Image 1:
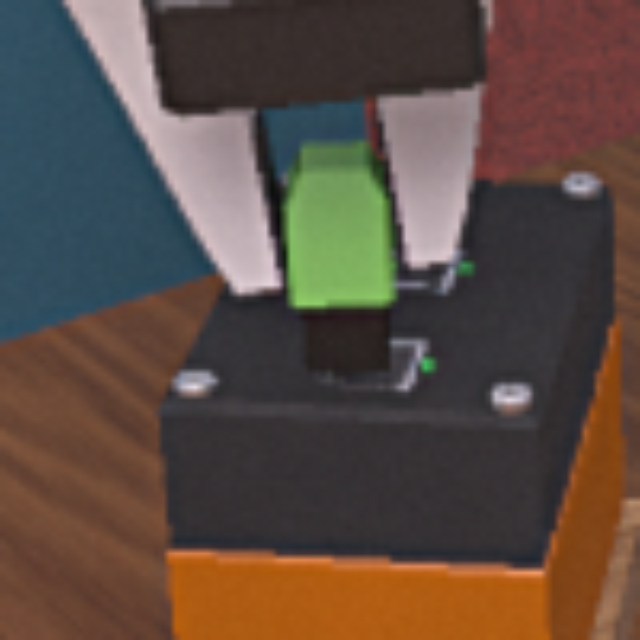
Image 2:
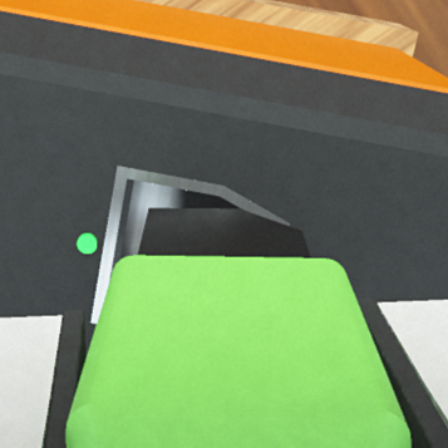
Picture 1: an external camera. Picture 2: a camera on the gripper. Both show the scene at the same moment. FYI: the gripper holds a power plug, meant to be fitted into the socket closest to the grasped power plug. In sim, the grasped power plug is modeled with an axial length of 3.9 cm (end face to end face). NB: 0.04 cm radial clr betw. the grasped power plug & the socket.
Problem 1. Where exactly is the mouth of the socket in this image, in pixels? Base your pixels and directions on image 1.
(368, 364)

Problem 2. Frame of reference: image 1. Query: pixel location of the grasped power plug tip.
(348, 356)

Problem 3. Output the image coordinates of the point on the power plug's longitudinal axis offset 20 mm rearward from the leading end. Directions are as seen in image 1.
(341, 254)

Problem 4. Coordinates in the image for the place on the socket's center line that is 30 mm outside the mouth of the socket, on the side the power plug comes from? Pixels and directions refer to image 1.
(358, 211)

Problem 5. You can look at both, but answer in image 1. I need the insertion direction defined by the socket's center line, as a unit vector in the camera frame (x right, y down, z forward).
[0.05, 0.91, 0.40]

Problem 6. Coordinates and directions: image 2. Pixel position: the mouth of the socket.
(190, 262)

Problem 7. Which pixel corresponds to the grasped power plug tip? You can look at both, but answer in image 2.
(224, 276)

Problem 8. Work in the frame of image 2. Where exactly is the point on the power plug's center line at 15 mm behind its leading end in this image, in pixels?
(227, 362)

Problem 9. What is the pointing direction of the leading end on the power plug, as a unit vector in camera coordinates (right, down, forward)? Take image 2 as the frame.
[0.05, -0.20, 0.98]

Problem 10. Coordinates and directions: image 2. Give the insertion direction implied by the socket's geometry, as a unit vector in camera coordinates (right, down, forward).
[0.06, -0.19, 0.98]

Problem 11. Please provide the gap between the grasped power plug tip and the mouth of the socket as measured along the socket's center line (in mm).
1

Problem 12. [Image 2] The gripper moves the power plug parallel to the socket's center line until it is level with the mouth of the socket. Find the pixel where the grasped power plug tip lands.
(224, 269)

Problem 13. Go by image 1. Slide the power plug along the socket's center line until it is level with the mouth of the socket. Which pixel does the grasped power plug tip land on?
(349, 363)

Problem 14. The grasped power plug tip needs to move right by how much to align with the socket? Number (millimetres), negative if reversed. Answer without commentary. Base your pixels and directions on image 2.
-3

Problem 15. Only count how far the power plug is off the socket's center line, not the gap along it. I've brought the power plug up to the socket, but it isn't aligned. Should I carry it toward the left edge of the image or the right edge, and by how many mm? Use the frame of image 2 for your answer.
The left edge, 3 mm

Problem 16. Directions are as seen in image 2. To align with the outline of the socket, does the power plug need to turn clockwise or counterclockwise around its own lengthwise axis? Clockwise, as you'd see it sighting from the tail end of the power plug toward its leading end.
clockwise

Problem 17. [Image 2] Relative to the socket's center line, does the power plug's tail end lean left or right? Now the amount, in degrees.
0.3° right

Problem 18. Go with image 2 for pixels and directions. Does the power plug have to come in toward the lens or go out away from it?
in

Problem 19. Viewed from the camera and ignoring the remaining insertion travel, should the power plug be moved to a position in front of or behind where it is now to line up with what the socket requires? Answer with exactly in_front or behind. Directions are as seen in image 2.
in_front
